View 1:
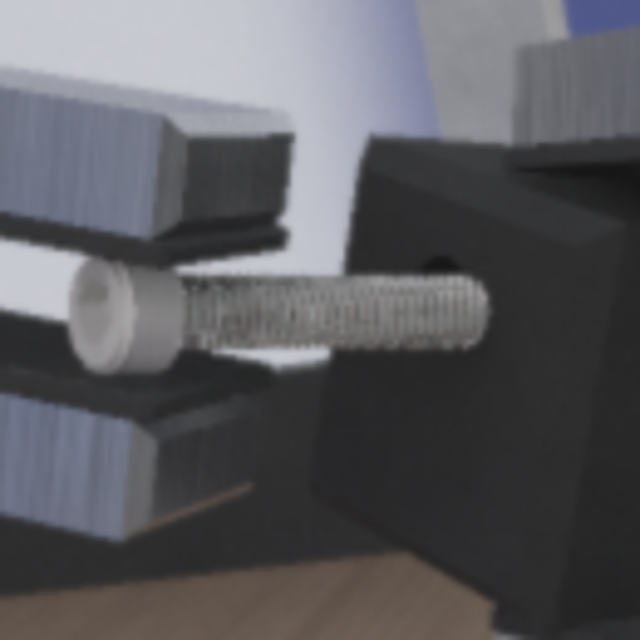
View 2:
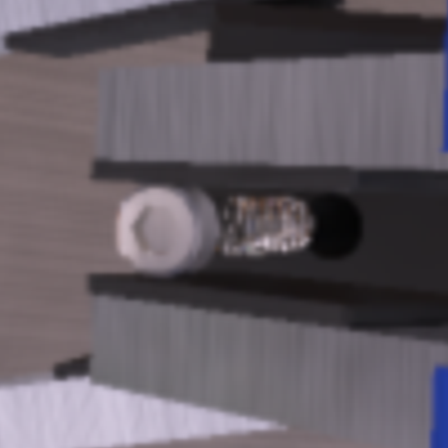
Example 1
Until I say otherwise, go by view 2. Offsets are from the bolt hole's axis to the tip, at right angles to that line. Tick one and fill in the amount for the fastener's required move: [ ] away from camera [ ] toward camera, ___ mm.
Toward camera, 4.1 mm

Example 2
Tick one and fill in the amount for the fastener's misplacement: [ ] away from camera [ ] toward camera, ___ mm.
Away from camera, 4.1 mm

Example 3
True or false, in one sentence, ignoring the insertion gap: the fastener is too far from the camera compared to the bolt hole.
True, it is too far from the camera.
